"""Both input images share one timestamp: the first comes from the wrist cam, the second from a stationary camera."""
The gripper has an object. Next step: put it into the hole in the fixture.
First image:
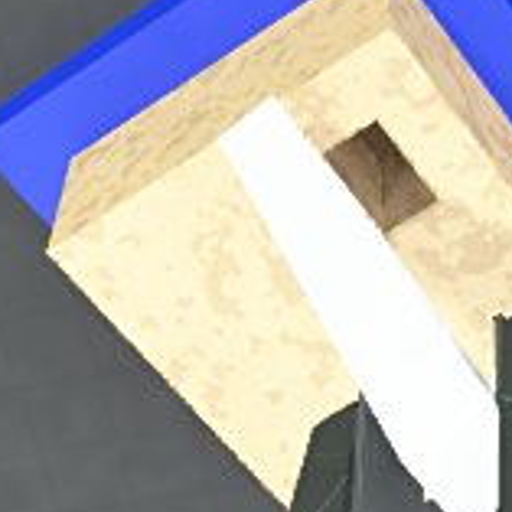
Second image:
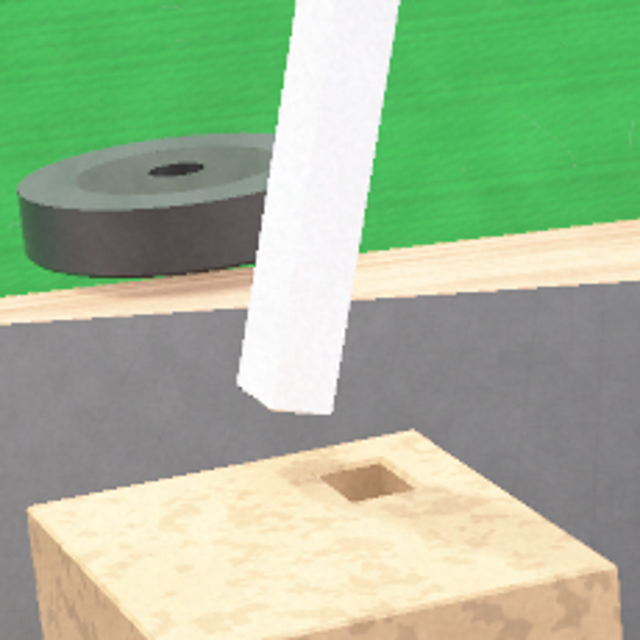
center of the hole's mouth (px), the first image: (380, 180)
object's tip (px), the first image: (279, 158)
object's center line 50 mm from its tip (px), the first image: (413, 363)
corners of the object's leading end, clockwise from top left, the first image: (218, 138), (272, 94), (339, 178), (286, 220)
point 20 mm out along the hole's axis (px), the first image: (386, 282)
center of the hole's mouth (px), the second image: (367, 478)
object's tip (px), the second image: (283, 401)
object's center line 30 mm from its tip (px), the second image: (330, 106)
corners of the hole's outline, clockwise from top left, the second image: (316, 470), (379, 458), (420, 487), (355, 500)
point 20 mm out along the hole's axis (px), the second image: (350, 284)
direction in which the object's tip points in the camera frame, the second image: [-0.14, 0.96, 0.25]
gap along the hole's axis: 0.64 cm
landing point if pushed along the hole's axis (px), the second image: (289, 461)
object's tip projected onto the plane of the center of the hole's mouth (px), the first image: (281, 129)
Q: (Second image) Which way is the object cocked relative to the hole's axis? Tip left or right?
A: left
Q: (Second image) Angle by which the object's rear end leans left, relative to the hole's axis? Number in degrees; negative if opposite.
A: -14
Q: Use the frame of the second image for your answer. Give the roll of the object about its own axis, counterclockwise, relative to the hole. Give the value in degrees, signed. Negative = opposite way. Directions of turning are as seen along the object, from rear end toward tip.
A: 0
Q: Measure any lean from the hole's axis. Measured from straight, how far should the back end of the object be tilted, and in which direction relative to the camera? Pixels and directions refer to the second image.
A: 5°, toward the camera
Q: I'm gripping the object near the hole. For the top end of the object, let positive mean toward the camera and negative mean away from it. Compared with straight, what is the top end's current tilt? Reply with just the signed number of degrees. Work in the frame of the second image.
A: -5
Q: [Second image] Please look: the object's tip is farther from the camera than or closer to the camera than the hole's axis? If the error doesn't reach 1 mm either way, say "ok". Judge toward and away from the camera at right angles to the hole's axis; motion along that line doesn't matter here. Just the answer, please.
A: farther
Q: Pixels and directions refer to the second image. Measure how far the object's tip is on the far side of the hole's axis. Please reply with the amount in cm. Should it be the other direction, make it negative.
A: 0.82
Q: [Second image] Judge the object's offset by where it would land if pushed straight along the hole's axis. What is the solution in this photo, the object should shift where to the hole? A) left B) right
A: B
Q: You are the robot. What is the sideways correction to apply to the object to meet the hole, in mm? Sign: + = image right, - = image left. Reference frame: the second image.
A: +7.6 mm
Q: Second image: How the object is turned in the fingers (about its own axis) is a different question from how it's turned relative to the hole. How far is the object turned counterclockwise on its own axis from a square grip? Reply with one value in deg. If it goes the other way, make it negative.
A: 0
